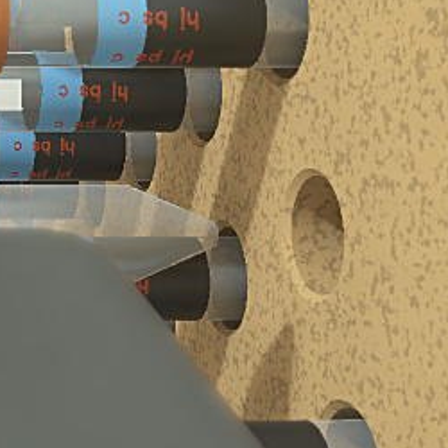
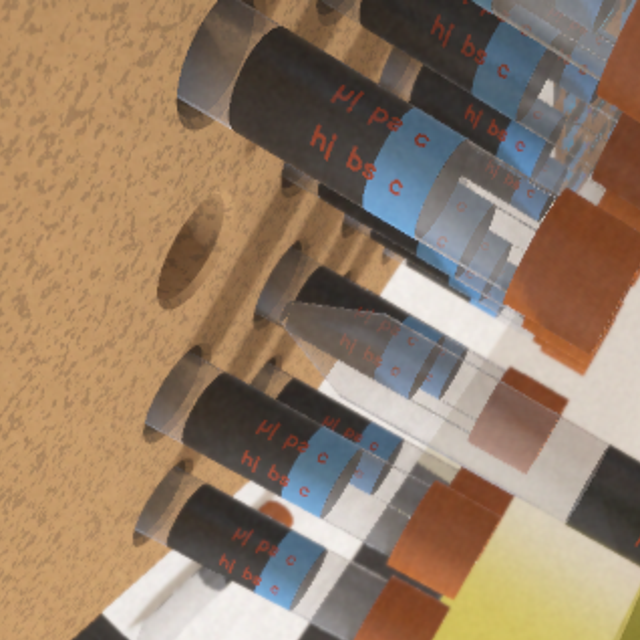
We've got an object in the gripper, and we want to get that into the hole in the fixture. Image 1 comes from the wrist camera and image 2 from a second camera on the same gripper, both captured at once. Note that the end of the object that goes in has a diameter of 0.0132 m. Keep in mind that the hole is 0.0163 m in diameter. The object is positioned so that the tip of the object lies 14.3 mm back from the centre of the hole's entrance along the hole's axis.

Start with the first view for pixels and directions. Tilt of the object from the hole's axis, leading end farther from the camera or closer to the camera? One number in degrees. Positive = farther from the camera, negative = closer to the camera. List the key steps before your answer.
If it were straight, the object would be seen about 68° from end-on
It's seen about 68° from end-on
Its tail end leans 68 - 68 = 0°
Answer: 0
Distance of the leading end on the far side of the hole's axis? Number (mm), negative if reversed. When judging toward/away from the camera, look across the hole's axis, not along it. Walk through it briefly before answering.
The first view: leading end at (213, 234), hole at (311, 235)
The second view: leading end at (285, 311), hole at (197, 251)
Let g be the gap along the axis, d the offset away from the first view's camera, and s the offset downward in the first view
s ≈ -0.1 mm
In the first view it looks 12.1 mm out along the axis: 0.9 g + 0.43 d = 12.1
In the second view it looks 1.1 mm across the axis (down is positive): -0.58 d - 0.82 s = 1.1
Solving: g = 14.3 mm, d = -1.8 mm
Answer: -1.8
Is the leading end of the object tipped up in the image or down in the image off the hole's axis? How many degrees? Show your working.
Leading end at (213, 234)
10 mm back along its center line: (140, 234)
If it were straight, that would be at (140, 234)
The difference has a component of 0.1 px down in the image
At about 7.5 px/mm, that's 0.1 / 7.5 = 0.0 mm
Its tail end leans asin(0.0 / 10) = 0° that way
Answer: 0°
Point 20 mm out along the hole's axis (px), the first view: (167, 235)
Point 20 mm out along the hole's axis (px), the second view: (329, 327)
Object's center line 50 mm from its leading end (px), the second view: (602, 492)
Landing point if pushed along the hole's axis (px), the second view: (189, 256)
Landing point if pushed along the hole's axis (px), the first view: (317, 233)
